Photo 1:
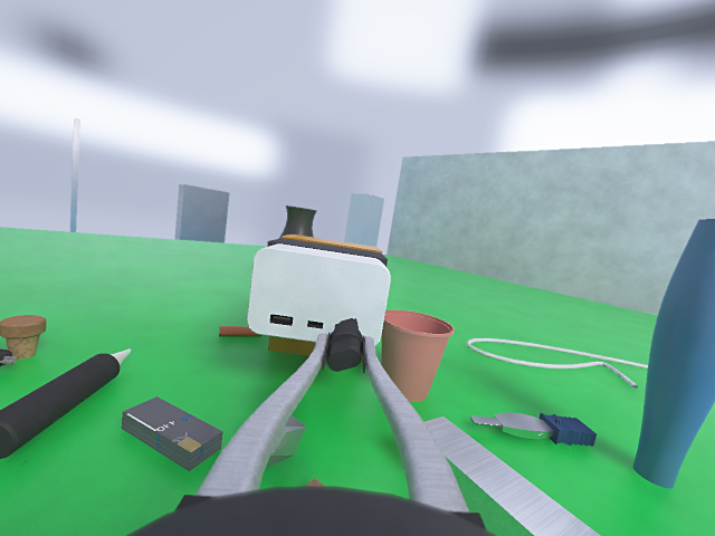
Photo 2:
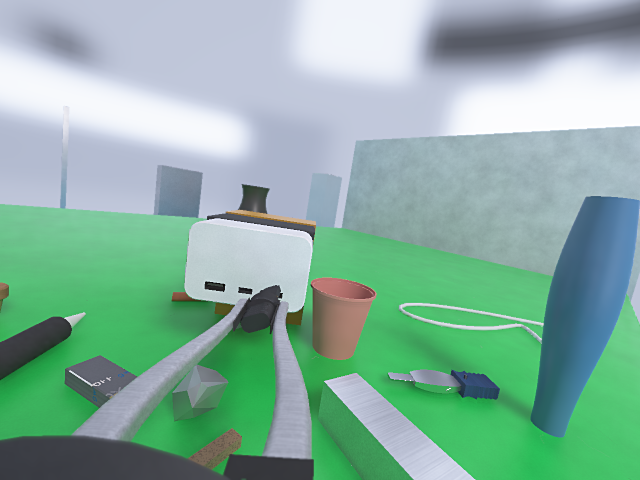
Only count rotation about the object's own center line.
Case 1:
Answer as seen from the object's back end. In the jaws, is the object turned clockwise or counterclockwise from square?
Counterclockwise

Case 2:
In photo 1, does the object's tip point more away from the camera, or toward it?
Away
